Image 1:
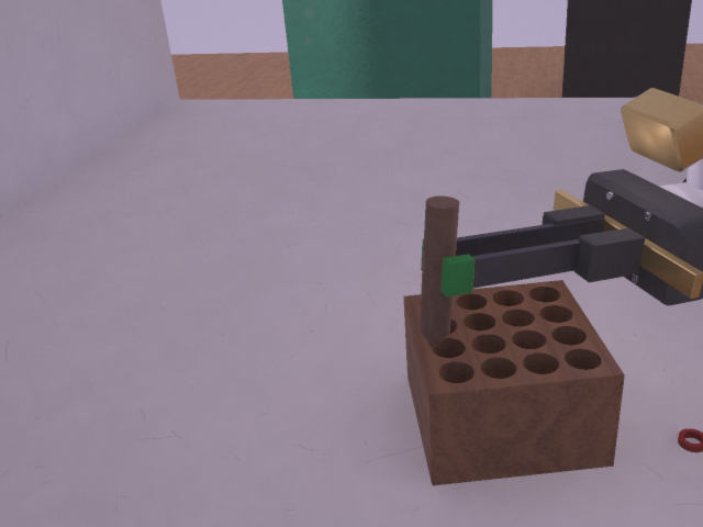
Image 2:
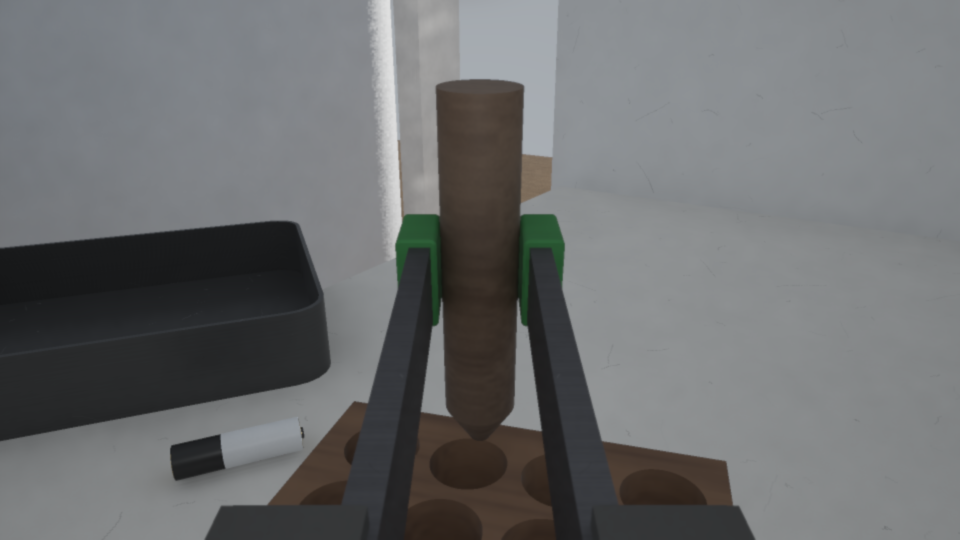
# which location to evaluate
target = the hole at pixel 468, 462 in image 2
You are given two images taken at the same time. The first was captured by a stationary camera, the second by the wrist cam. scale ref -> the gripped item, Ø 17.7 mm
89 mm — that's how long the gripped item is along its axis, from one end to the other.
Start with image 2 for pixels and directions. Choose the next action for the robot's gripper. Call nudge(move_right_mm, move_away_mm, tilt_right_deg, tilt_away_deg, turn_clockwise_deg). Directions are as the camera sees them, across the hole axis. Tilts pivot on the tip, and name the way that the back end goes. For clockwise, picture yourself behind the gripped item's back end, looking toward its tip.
nudge(-3.1, -8.0, 0, 5, 0)
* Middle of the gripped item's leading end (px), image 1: (433,345)
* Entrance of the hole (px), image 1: (448,347)
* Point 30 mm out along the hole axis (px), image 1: (447,304)
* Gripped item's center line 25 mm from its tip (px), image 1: (435,307)
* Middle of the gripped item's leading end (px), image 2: (479,434)
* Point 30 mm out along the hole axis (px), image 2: (467,358)
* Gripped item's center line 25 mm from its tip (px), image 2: (479,355)
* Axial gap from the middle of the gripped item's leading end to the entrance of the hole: 3 mm
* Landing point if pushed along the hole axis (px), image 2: (480,442)
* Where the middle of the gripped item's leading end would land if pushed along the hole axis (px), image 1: (433,348)
